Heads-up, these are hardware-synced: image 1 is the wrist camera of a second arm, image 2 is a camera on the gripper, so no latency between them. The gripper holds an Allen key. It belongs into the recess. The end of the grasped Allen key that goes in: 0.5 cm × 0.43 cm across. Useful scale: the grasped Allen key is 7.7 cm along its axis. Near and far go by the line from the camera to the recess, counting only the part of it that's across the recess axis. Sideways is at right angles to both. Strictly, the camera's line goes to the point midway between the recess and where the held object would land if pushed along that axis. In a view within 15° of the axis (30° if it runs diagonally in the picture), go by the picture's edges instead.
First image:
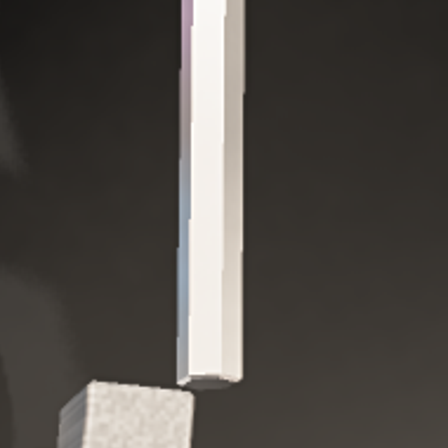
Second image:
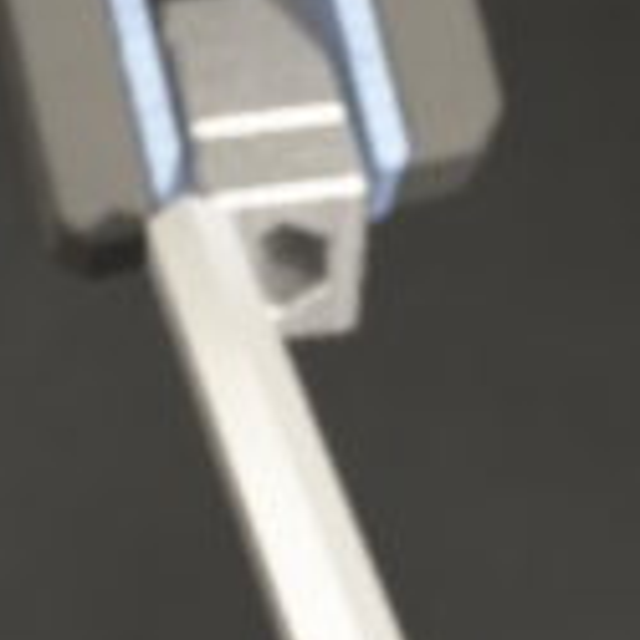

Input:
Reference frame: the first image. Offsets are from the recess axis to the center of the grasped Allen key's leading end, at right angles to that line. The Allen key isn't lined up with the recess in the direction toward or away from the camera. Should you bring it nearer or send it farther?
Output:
Farther
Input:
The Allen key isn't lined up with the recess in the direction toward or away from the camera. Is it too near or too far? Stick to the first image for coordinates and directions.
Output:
Too near
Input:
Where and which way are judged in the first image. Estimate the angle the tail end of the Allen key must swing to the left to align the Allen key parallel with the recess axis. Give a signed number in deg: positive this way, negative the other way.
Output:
-4
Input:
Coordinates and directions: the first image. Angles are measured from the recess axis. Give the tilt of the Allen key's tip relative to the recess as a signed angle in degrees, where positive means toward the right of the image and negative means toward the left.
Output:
+4°
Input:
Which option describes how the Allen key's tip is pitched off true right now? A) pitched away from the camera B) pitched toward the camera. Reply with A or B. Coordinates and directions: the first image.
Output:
A
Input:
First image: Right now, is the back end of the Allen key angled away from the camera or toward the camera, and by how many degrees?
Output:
Toward the camera, 2 degrees
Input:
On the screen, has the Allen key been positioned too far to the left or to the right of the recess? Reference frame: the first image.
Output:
It has been positioned too far to the right.
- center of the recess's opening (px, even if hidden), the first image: (125, 399)
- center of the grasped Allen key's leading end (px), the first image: (208, 384)
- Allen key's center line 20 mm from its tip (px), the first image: (211, 154)
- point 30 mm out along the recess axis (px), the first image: (154, 75)
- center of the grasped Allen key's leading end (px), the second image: (185, 232)
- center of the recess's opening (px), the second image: (282, 269)
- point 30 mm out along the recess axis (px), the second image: (369, 603)
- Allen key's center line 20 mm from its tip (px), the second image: (262, 436)
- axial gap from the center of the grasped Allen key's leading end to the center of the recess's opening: 1.0 mm
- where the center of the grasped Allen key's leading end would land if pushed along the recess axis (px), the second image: (183, 222)
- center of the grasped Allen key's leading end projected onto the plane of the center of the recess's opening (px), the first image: (207, 396)
